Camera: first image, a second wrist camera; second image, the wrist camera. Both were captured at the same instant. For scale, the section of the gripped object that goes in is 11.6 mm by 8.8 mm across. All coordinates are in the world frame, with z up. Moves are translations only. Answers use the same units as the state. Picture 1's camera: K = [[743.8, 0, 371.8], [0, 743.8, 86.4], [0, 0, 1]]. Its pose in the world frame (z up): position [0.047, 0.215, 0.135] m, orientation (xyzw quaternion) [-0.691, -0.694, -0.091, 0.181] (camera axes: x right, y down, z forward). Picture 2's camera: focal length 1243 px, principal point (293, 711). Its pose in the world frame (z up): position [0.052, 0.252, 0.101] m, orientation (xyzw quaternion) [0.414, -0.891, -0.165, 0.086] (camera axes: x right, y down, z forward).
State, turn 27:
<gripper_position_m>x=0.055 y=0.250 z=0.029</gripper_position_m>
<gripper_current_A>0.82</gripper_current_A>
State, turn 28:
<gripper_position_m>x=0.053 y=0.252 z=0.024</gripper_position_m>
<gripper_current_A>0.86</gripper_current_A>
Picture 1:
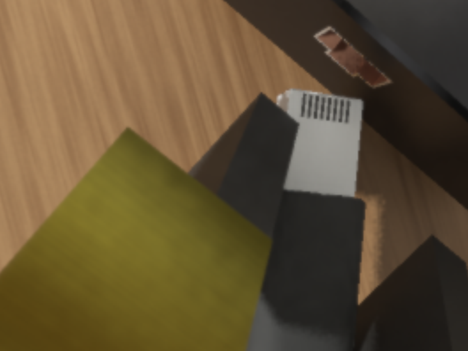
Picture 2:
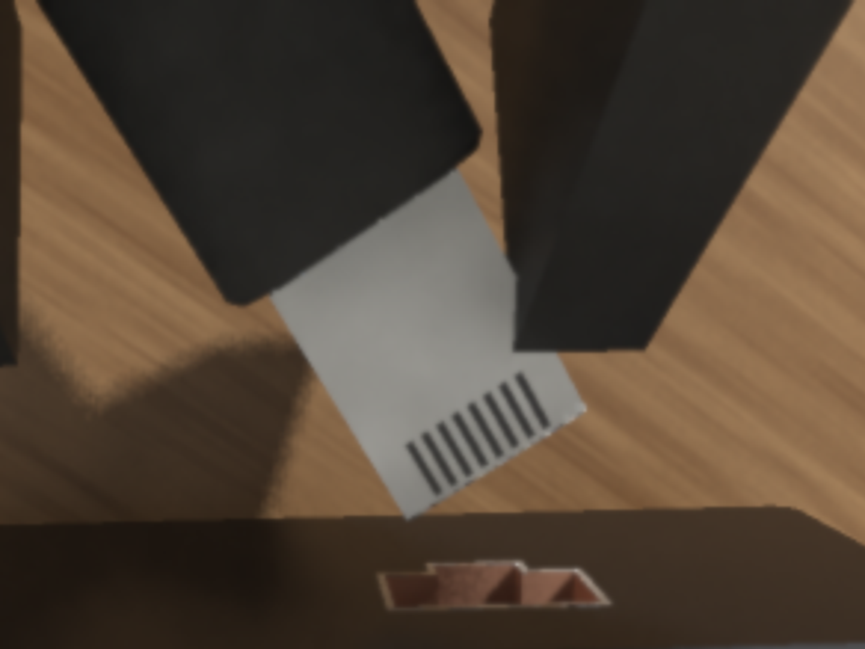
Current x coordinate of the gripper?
0.053
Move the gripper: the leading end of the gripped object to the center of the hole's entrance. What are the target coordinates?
x=0.047 y=0.257 z=0.026
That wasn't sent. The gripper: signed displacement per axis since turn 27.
x=-0.002 y=0.002 z=-0.005
